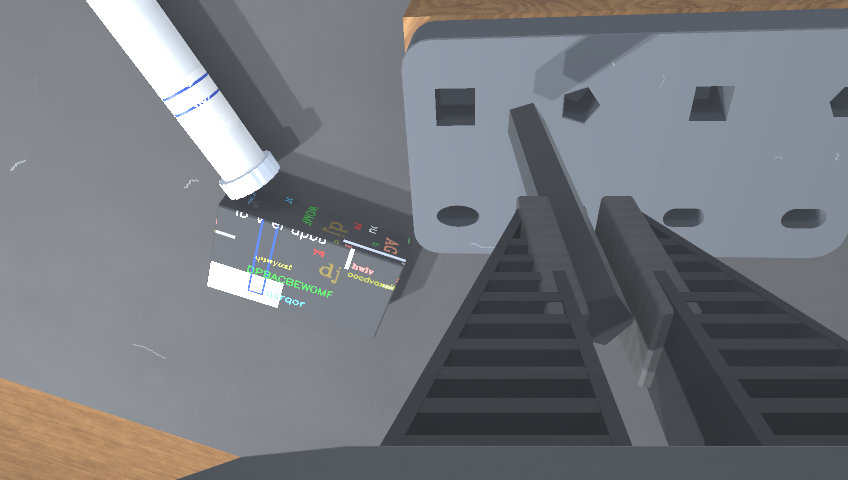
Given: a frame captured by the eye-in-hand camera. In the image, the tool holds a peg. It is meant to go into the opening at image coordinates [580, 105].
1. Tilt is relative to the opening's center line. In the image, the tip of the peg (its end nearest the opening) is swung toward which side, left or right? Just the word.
left
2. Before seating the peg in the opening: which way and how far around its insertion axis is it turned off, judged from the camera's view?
clockwise 3.0°
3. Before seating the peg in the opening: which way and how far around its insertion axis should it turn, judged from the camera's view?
counterclockwise 3.0°
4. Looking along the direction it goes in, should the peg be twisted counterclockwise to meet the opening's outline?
Yes.
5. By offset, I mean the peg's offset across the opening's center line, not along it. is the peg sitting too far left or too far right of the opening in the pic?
too far left
